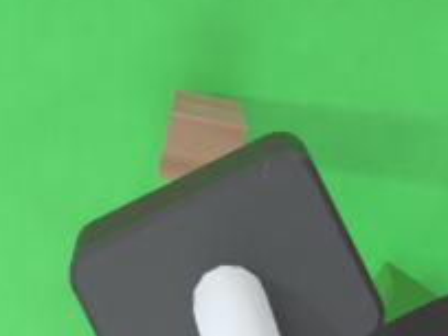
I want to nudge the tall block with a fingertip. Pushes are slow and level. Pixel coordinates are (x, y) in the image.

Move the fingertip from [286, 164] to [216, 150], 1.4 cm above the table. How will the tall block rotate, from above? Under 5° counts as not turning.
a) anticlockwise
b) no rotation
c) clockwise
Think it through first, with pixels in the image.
In the image, it goes mostly left.
The center of mass is at [201, 136]. Projected to the push's height, it's at [201, 126].
The push's line passes below the center of mass.
Pushing left, below the center of mass, turns it clockwise.
Answer: c
